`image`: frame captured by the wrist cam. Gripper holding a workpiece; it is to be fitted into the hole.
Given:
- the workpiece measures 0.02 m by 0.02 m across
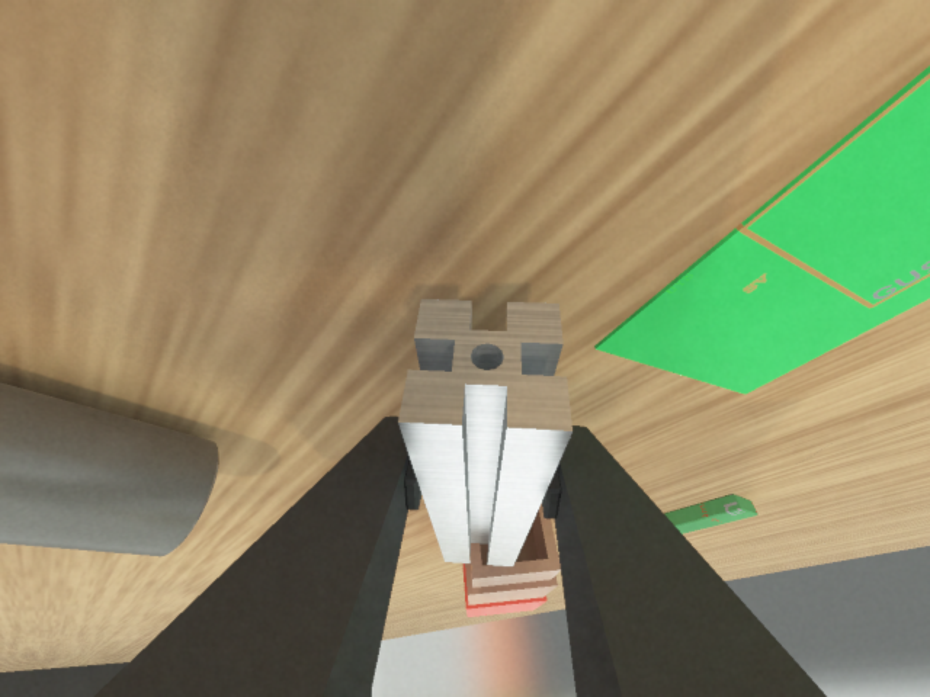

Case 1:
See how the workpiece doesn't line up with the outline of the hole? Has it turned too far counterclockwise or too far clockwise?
clockwise
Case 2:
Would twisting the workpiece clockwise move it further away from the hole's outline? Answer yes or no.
Yes
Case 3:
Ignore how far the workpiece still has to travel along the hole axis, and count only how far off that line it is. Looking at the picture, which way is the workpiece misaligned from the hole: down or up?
Down
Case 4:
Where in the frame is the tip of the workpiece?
[480, 527]
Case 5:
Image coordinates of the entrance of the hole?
[510, 526]
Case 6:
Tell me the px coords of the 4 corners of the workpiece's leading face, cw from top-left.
[450, 493], [512, 497], [512, 566], [444, 561]
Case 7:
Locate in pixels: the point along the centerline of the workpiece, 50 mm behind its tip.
[482, 468]
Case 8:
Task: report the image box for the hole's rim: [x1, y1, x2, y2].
[475, 491, 548, 565]
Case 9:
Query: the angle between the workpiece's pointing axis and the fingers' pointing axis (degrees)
64.4°
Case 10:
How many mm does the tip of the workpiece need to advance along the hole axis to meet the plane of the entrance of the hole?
Can't tell exactly when looking along the axis: roughly 0 to 14 mm. A look from the side would help.
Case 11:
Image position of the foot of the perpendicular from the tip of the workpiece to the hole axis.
[511, 520]
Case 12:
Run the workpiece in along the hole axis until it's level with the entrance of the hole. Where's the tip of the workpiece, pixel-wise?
[479, 534]
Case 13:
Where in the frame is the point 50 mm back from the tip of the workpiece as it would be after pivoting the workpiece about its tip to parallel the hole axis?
[482, 468]
